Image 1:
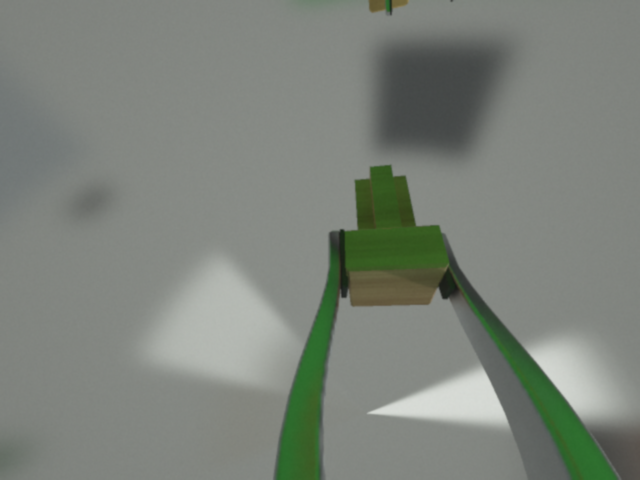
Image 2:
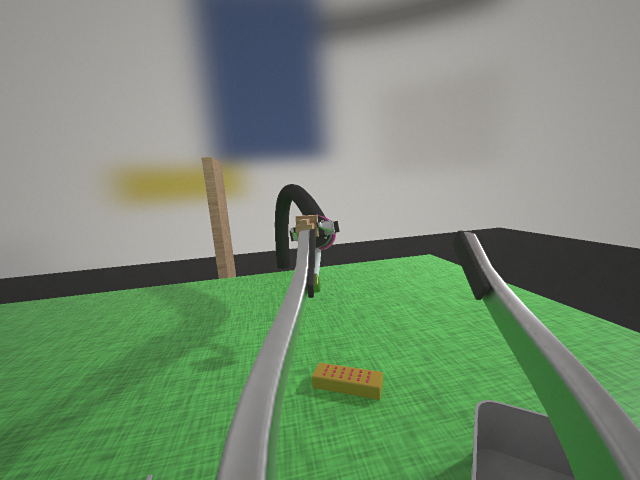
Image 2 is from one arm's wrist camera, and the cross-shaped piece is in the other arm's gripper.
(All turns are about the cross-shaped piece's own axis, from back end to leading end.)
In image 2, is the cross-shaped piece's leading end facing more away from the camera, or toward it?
toward

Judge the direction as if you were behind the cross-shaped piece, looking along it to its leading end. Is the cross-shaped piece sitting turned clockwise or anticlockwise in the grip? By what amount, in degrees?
anticlockwise, 8.4 degrees

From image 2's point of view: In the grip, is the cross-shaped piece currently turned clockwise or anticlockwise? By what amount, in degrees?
clockwise, 8.4 degrees
